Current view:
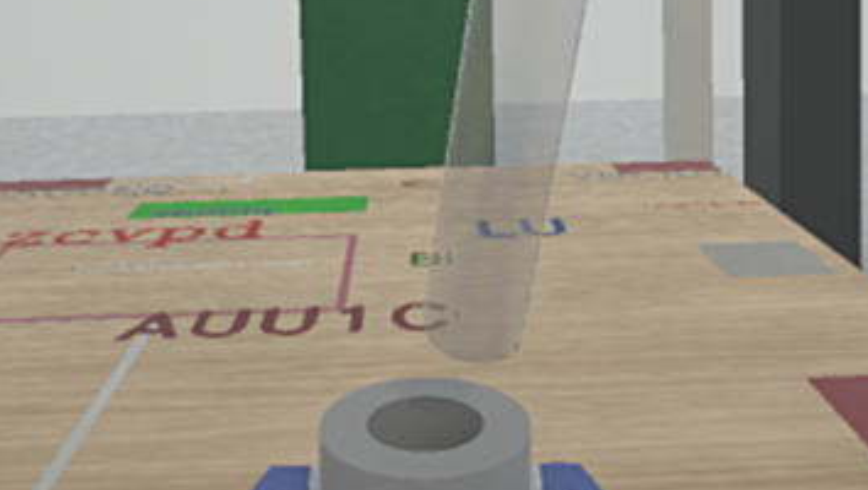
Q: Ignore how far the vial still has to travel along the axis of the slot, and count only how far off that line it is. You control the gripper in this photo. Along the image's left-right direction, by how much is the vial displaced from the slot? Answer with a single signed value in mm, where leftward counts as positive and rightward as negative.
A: -4.9 mm
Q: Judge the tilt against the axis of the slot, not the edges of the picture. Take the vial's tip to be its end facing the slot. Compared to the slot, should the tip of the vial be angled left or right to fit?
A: Right.
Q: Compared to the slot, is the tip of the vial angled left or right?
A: Left.
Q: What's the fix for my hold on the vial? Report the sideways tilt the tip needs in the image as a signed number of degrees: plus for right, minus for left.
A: 8°
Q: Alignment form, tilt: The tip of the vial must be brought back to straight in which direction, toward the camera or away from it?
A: The tip must be brought back 14° toward the camera.
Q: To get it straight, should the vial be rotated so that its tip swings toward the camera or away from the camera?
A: Toward the camera
